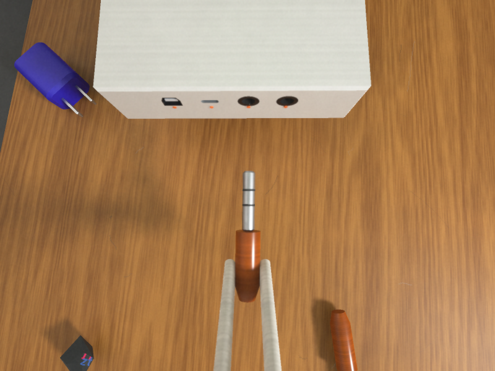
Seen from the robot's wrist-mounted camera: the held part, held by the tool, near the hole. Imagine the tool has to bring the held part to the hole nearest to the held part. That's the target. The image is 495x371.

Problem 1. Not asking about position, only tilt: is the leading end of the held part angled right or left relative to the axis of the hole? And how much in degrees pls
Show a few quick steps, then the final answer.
Leading end at [249, 171]
50 mm back along its center line: [247, 271]
If it were straight, that would be at [249, 274]
The difference has a component of 1.7 px left
At about 2.06 px/mm, that's 1.7 / 2.06 = 0.8 mm
Its rear end leans asin(0.8 / 50) = 1° that way, so its leading end points right
Answer: 1 degree right

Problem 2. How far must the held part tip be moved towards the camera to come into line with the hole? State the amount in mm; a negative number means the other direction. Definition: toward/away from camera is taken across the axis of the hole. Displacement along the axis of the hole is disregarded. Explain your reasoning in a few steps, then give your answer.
Leading end at [249, 171], hole at [248, 101]
Gap along the axis ≈ 34.5 mm
Pushed straight in, it lands at [248, 106]
Its miss has a component of 5.1 px away from the camera
Scale that way ≈ 0.86 px/mm
Offset = 5.1 / 0.86 = 5.9 mm
Answer: 5.9

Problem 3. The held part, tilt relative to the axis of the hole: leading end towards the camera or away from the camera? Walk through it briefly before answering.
If it were straight, the held part would be seen about 78° from end-on
It's seen about 85° from end-on
Its rear end leans 85 - 78 = 7° away from the camera, so its leading end points towards the camera
Answer: towards

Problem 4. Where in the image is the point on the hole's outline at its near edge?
[248, 98]

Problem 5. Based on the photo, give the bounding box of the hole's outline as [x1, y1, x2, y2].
[241, 98, 255, 104]

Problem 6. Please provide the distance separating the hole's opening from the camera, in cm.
14.6 cm

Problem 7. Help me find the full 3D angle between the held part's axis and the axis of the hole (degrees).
7
